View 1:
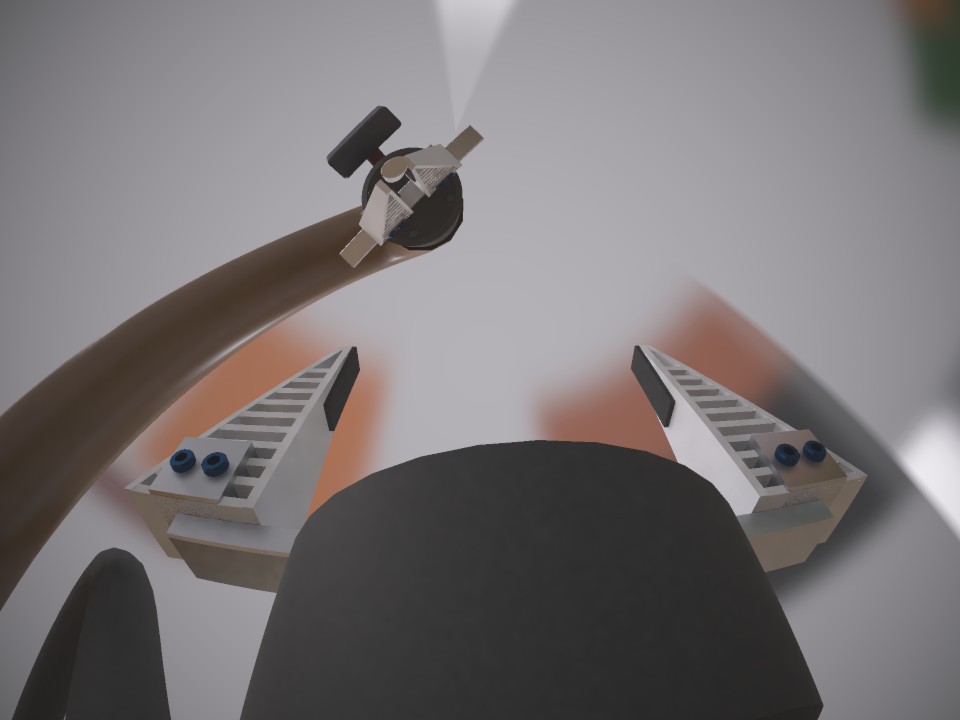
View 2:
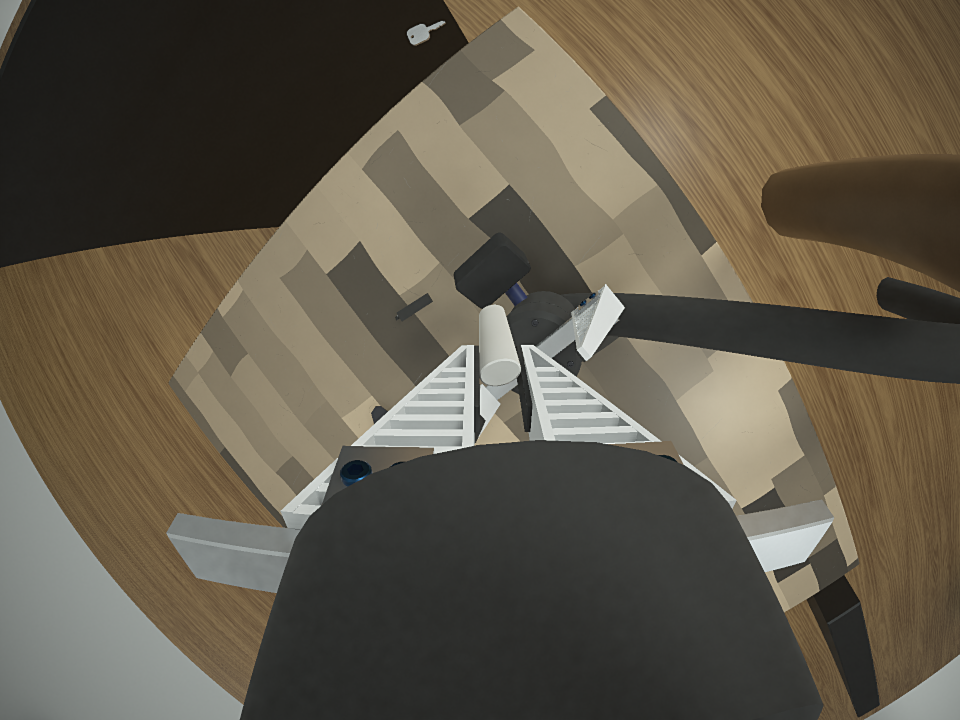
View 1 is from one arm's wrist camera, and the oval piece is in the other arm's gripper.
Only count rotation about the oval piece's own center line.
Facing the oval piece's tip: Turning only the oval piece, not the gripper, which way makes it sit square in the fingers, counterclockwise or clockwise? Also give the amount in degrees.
16° counterclockwise
